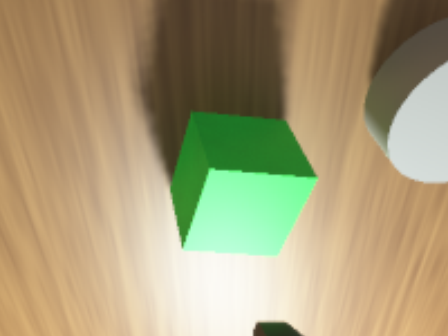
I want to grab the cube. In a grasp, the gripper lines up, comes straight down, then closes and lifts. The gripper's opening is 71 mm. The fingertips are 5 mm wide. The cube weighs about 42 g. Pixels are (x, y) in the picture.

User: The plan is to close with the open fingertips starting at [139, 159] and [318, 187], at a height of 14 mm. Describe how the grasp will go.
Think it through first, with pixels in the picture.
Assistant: Way in: clear.
The fingers overlap it by 22 mm from their tips.
Width at the pads: 37 mm
Once gripped, the pads press on it head-on.
Weight: about 42 g
Center of mass: [234, 184], 1 mm horizontally from the middle of where it's gripped
The pads can hold that.
Answer: It's held firmly, and lifts cleanly.
